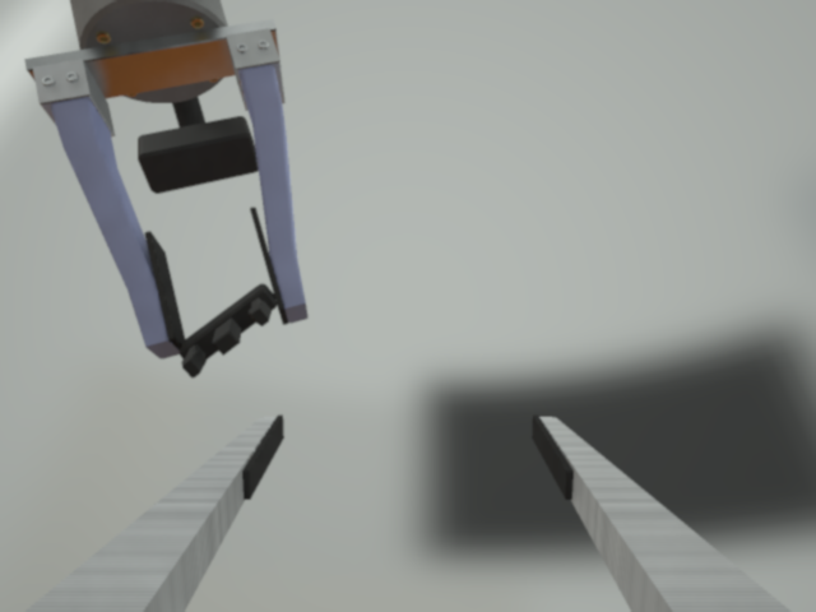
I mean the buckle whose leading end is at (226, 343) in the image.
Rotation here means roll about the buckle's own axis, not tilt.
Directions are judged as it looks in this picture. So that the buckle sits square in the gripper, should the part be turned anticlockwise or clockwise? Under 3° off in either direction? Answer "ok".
Clockwise
